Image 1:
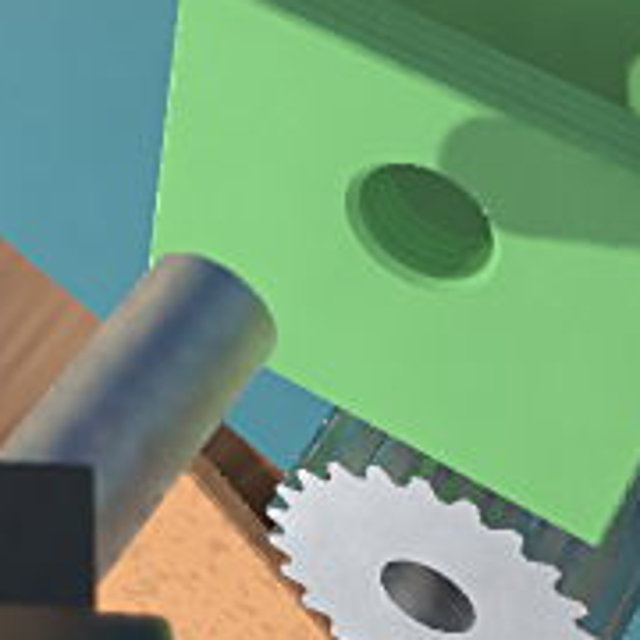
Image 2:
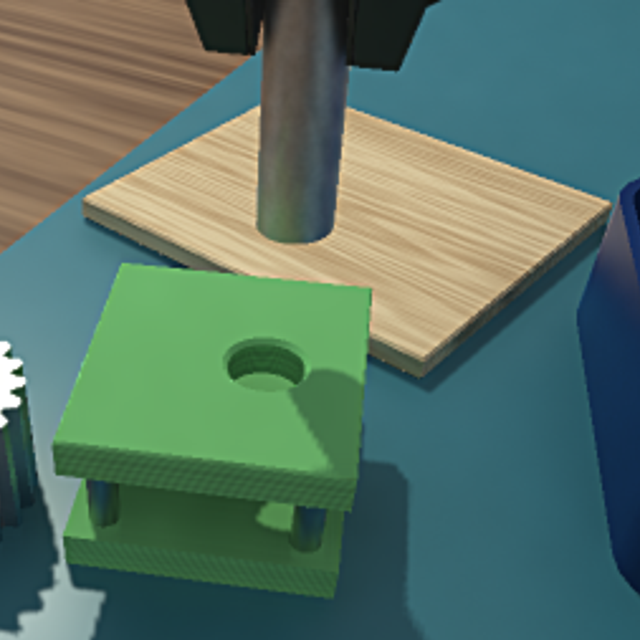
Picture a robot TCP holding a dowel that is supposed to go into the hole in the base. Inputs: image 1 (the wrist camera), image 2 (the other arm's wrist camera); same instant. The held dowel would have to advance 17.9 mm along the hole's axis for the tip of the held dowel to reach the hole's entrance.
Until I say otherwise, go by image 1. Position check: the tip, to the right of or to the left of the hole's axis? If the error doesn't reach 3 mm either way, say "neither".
left
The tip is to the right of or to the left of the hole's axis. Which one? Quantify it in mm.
left, 9 mm
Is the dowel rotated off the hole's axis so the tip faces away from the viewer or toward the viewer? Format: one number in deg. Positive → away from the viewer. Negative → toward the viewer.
-2
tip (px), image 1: (213, 308)
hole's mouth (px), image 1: (420, 228)
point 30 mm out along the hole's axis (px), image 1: (231, 490)
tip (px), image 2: (294, 224)
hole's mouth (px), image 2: (266, 363)
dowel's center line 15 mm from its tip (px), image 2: (302, 117)
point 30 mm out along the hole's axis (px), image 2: (284, 170)
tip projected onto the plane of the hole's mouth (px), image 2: (283, 331)
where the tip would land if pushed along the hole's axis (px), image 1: (326, 166)
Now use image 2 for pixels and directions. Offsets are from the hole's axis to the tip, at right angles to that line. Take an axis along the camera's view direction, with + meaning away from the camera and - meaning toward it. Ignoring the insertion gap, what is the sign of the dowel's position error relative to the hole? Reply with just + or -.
+
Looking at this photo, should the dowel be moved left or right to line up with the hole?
It should be moved left.
